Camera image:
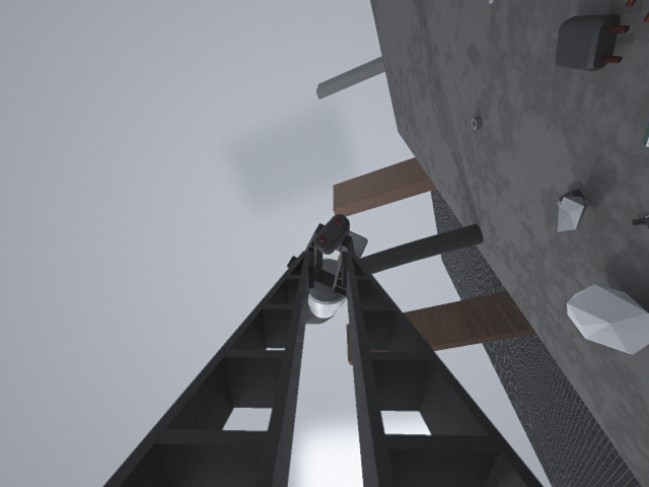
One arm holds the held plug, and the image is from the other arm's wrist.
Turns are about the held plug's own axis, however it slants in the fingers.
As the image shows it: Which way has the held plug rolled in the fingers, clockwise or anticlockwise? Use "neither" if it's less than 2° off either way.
Clockwise
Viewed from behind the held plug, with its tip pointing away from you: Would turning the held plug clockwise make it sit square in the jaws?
Yes
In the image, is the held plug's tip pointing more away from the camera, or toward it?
Toward
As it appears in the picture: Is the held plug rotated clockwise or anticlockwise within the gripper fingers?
Clockwise
